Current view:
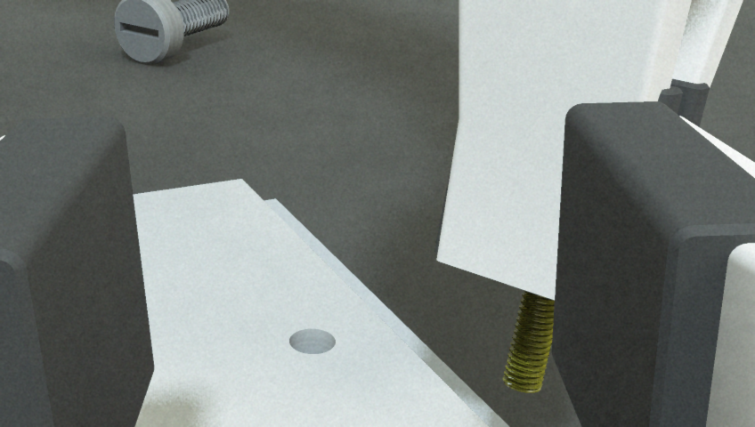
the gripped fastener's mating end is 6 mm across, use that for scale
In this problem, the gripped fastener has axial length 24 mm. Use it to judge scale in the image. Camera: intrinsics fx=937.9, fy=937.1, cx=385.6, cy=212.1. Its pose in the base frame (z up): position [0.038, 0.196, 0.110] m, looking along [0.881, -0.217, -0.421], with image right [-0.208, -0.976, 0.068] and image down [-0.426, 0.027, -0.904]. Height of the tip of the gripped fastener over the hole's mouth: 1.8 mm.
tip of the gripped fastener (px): (521, 384)
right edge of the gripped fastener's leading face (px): (540, 388)
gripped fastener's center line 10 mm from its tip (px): (536, 323)
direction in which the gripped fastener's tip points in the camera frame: [-0.17, 0.95, 0.26]
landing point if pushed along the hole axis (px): (520, 394)
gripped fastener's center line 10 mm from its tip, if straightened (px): (530, 327)
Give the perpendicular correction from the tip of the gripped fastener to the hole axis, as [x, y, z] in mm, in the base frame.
[17.6, 28.9, 0.0]
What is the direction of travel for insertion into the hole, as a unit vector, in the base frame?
[0.00, 0.00, -1.00]
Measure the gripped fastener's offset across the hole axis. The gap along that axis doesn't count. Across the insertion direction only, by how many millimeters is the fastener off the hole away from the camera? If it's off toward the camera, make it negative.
-8.6 mm
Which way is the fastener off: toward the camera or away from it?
Toward the camera, 8.6 mm.
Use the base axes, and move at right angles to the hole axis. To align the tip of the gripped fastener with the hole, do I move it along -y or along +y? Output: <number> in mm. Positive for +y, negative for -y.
28.9
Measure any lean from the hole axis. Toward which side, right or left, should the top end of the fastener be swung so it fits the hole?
left
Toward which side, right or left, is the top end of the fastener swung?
right
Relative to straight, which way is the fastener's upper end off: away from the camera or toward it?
Its upper end is off away from the camera.
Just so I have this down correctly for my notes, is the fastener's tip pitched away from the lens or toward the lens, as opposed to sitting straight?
Toward
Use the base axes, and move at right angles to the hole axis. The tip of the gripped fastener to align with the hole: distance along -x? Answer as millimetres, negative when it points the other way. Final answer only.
-17.6
